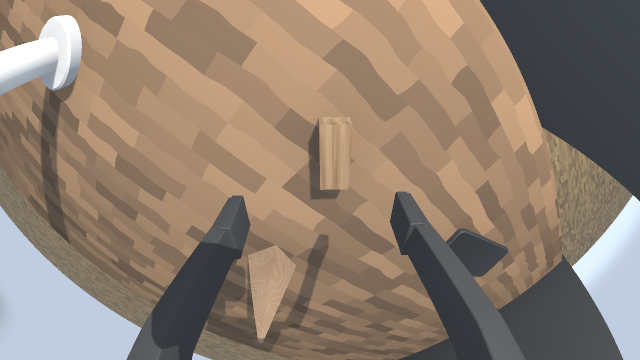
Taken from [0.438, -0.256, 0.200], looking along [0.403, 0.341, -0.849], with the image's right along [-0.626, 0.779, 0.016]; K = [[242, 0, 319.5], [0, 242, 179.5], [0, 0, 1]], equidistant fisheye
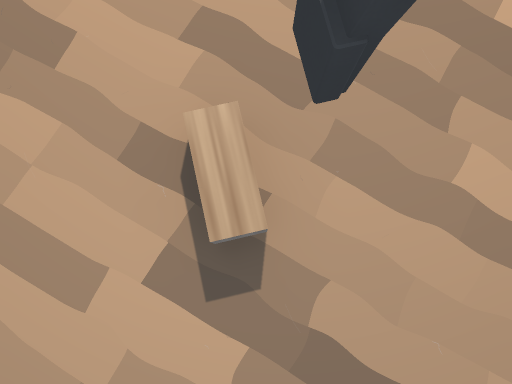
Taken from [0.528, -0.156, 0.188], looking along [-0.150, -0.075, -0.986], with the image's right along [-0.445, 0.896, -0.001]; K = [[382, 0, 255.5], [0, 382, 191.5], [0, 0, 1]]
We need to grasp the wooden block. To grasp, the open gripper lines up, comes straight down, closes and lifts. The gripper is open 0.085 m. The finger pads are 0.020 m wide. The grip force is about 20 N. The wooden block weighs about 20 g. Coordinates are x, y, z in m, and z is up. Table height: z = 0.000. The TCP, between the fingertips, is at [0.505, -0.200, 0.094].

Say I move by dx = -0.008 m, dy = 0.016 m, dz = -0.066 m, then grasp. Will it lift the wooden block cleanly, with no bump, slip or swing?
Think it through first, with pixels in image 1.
Open fingertips: [287, 163] and [390, 161]
Their height above the table: 0.028 m
Way in: clear.
Between the pads: nothing. They close 0.007 m short of it.
Answer: No
